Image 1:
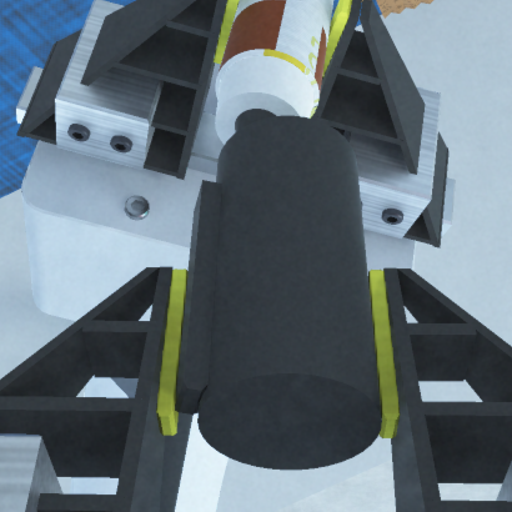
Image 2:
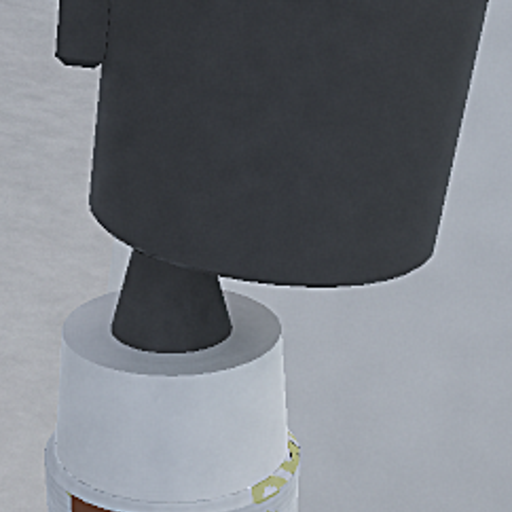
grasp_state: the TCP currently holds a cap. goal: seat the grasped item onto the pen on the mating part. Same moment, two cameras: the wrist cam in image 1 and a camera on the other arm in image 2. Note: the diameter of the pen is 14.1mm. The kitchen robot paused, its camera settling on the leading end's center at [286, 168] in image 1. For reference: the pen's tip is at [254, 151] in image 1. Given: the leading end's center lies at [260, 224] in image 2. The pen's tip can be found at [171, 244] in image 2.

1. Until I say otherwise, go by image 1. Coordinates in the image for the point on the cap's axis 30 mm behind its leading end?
[288, 350]
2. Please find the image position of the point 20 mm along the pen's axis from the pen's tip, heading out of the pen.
[230, 260]
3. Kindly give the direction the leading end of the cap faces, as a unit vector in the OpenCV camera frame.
[0.03, -0.71, 0.70]
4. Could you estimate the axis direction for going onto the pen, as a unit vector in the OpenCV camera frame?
[0.15, -0.71, 0.69]
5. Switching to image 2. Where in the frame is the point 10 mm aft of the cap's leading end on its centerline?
[289, 38]
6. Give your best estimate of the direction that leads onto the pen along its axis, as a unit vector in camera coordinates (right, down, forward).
[0.02, 0.85, 0.52]
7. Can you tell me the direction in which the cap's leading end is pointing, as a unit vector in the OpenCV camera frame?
[-0.10, 0.86, 0.50]
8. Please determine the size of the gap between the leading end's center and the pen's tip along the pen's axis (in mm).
1 mm
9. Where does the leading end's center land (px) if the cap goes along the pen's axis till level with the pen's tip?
[259, 246]
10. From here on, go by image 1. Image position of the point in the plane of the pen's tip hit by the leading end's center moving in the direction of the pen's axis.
[288, 162]
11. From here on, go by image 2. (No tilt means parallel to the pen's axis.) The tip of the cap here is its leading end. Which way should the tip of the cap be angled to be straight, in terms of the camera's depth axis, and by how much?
Away from the camera, 2°
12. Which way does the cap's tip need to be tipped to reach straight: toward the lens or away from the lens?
Away from the lens, by 2°.
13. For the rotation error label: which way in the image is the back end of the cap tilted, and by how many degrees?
Right, 7°
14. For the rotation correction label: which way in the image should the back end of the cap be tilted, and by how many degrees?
Left, 7°
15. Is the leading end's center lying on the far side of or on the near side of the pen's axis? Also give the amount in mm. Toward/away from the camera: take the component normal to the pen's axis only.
0 mm
